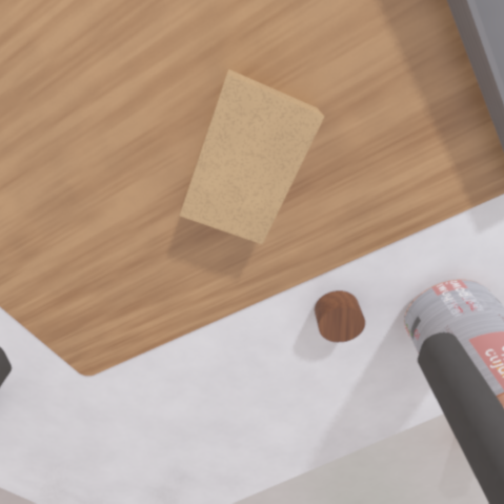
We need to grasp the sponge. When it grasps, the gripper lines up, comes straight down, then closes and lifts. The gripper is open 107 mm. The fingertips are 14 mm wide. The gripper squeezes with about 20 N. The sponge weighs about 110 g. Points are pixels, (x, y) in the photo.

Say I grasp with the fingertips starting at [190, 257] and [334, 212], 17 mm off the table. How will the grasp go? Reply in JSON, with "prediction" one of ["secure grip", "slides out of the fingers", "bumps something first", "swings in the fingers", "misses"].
{"prediction": "slides out of the fingers"}
